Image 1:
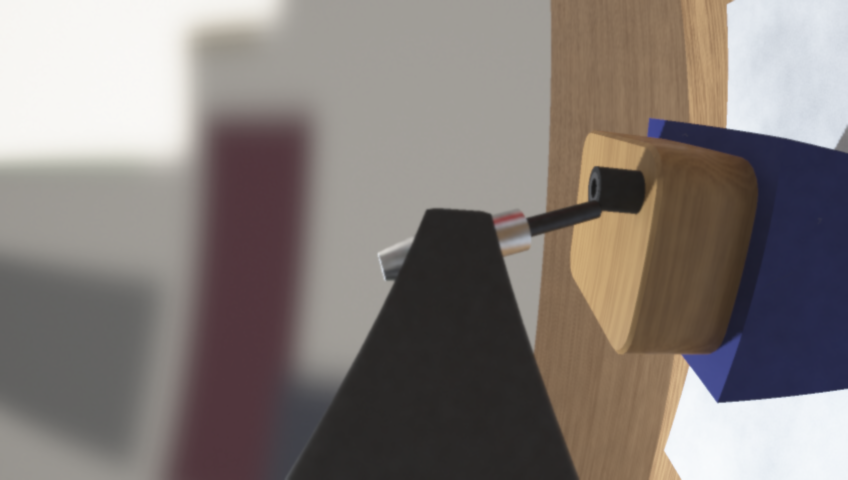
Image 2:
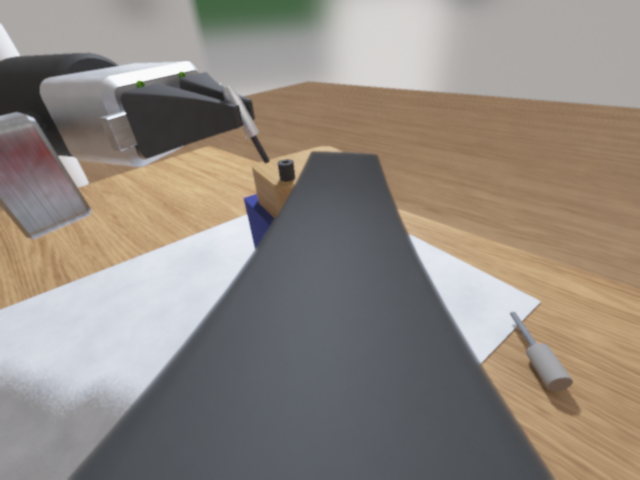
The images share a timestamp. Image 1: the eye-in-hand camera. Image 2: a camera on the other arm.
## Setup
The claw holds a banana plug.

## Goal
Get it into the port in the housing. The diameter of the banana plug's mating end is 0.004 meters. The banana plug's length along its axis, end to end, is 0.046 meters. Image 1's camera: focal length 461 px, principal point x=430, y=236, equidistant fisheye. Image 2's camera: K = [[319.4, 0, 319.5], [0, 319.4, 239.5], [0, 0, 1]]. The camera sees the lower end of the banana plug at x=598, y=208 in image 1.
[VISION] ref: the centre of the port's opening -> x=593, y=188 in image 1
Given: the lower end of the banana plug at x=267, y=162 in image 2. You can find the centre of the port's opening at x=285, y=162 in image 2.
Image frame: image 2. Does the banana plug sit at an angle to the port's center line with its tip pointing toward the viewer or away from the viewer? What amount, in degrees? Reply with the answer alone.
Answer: 8° toward
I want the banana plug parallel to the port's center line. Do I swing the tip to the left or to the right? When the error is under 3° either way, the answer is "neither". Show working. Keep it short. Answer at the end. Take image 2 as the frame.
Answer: Tip at x=267, y=162
30 mm back along its center line: x=241, y=116
If it were straight, that would be at x=259, y=111
The difference has a component of 18.7 px to the left
At about 1.77 px/mm, that's 18.7 / 1.77 = 10.6 mm
Its back end leans asin(10.6 / 30) = 21° that way, so its tip points to the right
=> left
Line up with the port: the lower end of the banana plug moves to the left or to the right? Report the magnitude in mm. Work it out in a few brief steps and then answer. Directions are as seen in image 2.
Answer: Tip at x=267, y=162, port at x=285, y=162
Gap along the axis ≈ 1.7 mm
Pushed straight in, it lands at x=268, y=165
Its miss has a component of 17.8 px to the left
Scale that way ≈ 1.61 px/mm
Offset = 17.8 / 1.61 = 11.1 mm
=> 11.1 mm right
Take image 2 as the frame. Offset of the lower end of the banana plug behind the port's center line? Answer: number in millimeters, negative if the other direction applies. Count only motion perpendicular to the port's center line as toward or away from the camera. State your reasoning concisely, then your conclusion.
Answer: Image 2: tip at x=267, y=162, port at x=285, y=162
Image 1: tip at x=598, y=208, port at x=593, y=188
Let g be the gap along the axis, d the offset away from image 2's camera, and s the offset to the right in image 2
s ≈ -11.1 mm
In image 2 it looks 0.8 mm out along the axis: 0.94 g + 0.35 d + 0.01 s = 0.8
In image 1 it looks 4.1 mm across the axis (down is positive): 0.85 d - 0.52 s = 4.1
Solving: g = 1.7 mm, d = -2.0 mm
=> -2.0
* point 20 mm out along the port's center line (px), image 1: x=509, y=181
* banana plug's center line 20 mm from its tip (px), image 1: x=512, y=231
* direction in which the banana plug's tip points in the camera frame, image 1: [0.96, -0.25, 0.14]
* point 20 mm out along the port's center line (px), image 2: x=281, y=129
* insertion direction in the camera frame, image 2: [0.06, 0.82, 0.57]
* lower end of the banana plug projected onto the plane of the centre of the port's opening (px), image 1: x=606, y=209
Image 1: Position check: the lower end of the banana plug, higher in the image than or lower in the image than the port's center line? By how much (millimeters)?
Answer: 4.4 mm lower
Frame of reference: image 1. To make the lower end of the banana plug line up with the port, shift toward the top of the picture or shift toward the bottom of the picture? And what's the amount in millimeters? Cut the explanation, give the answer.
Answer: 4.4 mm up
